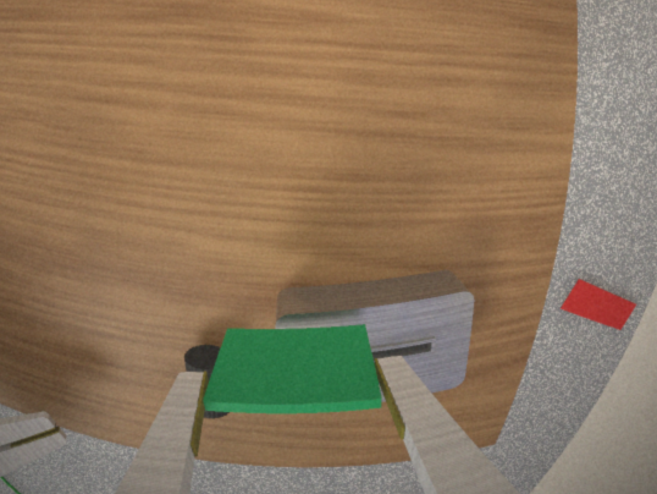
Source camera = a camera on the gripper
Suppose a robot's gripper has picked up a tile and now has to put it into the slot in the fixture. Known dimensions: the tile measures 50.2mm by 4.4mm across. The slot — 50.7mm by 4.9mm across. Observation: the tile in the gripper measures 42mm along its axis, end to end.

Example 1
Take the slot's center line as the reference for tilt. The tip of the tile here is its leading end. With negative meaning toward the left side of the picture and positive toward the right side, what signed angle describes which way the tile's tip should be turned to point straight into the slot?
-3°

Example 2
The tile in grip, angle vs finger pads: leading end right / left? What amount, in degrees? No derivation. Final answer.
Right, 6°

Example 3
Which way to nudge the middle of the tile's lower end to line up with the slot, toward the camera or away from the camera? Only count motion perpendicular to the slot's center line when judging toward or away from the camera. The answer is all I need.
Away

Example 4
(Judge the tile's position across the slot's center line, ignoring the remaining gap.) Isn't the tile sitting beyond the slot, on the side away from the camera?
No

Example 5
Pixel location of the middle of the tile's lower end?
[296, 332]

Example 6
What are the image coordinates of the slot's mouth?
[369, 356]

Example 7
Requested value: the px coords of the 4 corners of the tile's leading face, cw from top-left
[227, 327], [365, 323], [365, 333], [228, 337]

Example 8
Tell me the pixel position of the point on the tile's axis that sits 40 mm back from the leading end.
[291, 405]

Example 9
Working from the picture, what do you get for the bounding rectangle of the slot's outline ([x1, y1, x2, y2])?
[303, 342, 431, 367]

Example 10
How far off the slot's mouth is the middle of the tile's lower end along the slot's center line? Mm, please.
2.8 mm

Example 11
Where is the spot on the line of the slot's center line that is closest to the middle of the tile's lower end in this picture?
[370, 361]

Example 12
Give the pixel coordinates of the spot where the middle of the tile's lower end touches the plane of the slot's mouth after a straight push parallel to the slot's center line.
[295, 328]
